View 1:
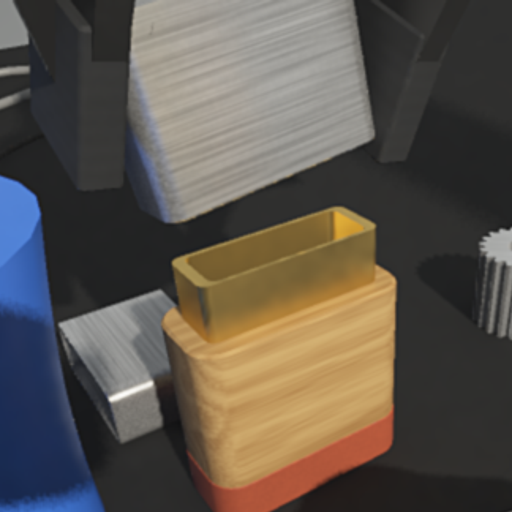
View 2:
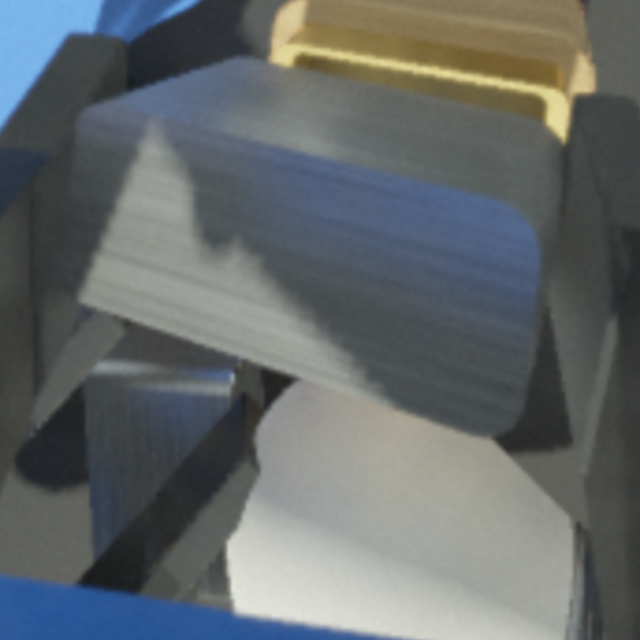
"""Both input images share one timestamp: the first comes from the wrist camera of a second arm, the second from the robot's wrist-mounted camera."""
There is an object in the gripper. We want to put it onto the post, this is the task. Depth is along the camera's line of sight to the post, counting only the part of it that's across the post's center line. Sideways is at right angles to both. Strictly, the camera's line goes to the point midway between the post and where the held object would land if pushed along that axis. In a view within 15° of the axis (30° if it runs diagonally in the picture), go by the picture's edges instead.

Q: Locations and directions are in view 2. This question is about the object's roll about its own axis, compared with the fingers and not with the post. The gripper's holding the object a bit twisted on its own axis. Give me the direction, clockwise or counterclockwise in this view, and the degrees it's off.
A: Clockwise, 2°
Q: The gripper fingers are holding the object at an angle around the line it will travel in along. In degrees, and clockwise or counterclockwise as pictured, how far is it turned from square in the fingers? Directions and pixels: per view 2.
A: 2 degrees, clockwise
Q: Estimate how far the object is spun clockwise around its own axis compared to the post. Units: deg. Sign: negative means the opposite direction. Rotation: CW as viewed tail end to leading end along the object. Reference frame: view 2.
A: 0
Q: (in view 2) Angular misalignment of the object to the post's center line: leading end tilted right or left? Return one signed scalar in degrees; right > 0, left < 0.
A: +8
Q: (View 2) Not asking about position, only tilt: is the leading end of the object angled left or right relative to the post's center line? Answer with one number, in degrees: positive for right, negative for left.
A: +8
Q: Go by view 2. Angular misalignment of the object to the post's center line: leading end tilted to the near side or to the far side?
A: far side
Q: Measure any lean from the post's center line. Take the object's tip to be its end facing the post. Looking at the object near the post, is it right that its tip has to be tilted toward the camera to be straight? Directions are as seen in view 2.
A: Yes
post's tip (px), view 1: [276, 243]
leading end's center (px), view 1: [259, 171]
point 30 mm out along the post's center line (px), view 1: [261, 66]
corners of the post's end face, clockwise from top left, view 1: [168, 261], [339, 205], [379, 226], [200, 289]
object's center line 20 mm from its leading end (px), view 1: [226, 43]
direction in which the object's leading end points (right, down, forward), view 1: [0.22, 0.81, 0.55]
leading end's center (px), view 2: [374, 160]
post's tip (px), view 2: [412, 116]
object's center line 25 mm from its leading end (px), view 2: [289, 238]
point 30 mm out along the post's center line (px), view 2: [365, 234]
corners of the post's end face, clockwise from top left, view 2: [276, 41], [569, 91], [558, 197], [266, 139]
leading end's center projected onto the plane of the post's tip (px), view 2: [394, 114]
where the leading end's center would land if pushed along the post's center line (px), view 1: [266, 247]
